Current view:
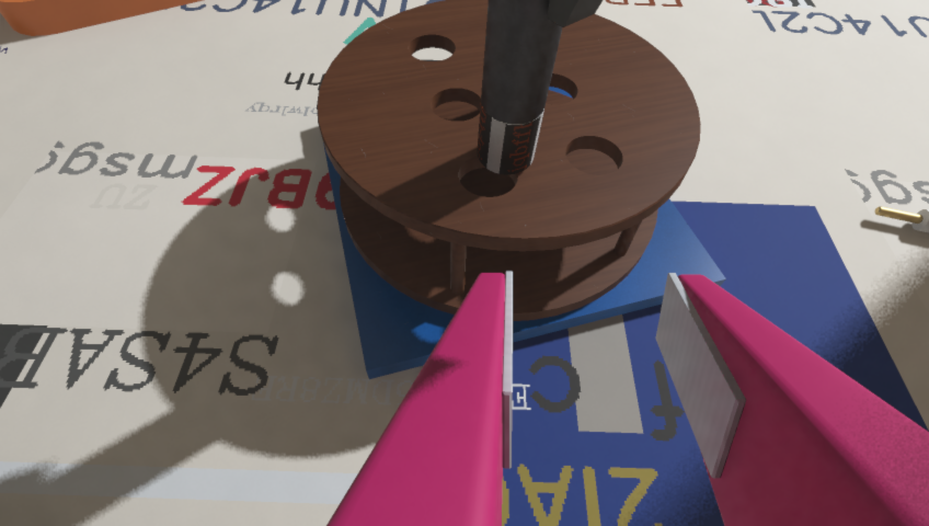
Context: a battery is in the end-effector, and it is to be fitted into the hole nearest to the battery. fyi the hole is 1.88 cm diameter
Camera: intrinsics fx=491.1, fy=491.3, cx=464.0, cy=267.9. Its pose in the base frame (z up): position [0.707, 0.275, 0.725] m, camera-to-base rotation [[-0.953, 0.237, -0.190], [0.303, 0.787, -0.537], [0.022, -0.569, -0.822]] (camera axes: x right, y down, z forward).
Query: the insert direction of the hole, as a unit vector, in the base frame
[0.00, 0.00, -1.00]
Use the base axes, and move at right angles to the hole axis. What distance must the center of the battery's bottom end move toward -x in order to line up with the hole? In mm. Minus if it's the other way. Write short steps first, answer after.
Move to the right ≈ -4.7 mm, along [-0.91, 0.41, 0.00]
Move away from the viewer ≈ -8.4 mm, along [-0.41, -0.91, 0.00]
x: -4.7 × -0.91 + -8.4 × -0.41 = 7.7 mm
So: -7.7
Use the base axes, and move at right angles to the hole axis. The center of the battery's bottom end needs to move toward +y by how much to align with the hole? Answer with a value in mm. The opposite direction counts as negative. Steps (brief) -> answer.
Move to the right ≈ -4.7 mm, along [-0.91, 0.41, 0.00]
Move away from the viewer ≈ -8.4 mm, along [-0.41, -0.91, 0.00]
y: -4.7 × 0.41 + -8.4 × -0.91 = 5.7 mm
So: 5.7
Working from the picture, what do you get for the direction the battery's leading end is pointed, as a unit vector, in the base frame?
[-0.02, -0.09, -1.00]
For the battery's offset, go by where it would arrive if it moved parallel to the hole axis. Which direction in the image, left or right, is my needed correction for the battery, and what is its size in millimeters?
Left, 4.7 mm
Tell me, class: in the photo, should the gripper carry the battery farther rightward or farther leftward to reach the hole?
It should carry it farther leftward.
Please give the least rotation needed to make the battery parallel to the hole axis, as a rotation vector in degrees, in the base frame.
[5, -1, 0]
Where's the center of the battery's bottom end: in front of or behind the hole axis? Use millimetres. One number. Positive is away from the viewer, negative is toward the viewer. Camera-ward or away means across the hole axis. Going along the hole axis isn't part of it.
8.4
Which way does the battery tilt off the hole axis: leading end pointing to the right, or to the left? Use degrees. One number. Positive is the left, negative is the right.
1
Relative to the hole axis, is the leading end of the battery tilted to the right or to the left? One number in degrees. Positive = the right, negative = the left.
-1
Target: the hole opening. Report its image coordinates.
[488, 175]
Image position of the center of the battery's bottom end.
[505, 153]
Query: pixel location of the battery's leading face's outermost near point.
[503, 175]
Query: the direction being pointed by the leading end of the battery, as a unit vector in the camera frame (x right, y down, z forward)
[-0.03, 0.49, 0.87]
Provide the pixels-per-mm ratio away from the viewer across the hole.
2.3
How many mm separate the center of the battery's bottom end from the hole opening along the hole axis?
2.0 mm
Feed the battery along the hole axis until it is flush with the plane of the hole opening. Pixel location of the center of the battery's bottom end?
[504, 158]
